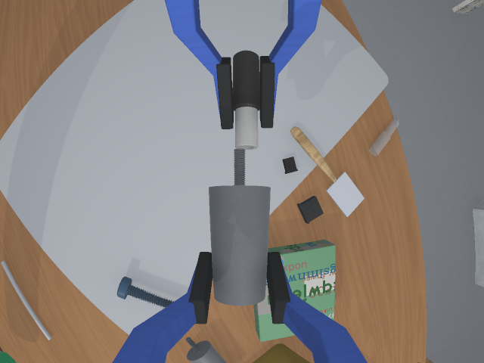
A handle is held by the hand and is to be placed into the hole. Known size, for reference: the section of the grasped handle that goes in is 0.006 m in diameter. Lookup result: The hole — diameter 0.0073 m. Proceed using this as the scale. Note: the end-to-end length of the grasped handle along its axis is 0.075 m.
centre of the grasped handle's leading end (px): (239, 149)
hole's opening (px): (246, 147)
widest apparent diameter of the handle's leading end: 11 px
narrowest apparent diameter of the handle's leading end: 2 px
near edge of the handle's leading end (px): (239, 148)
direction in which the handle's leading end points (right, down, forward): [0.00, -1.00, 0.09]
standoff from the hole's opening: 1.6 mm
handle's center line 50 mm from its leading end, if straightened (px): (239, 248)
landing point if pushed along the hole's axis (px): (239, 146)
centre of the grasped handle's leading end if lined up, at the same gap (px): (246, 150)
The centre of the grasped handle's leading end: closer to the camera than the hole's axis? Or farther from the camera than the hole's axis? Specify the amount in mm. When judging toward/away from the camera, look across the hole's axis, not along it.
Hard to tell from this view: probably between 11.0 mm closer and 1.0 mm closer. I'd look again from closer, or from another side.
